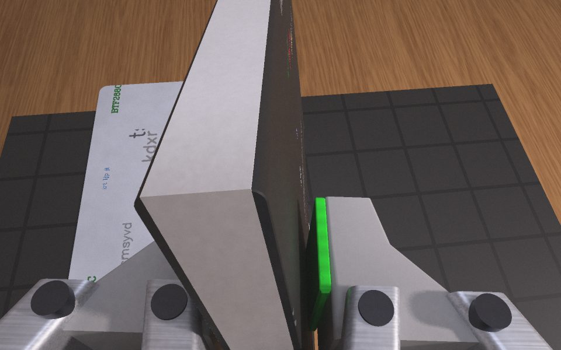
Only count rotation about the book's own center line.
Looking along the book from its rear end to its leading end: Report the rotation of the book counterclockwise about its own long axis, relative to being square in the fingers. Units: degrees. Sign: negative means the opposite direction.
9

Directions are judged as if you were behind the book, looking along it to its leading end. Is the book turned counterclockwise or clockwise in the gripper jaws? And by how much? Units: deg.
counterclockwise, 9 deg

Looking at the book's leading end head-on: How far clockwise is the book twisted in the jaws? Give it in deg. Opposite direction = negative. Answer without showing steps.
9
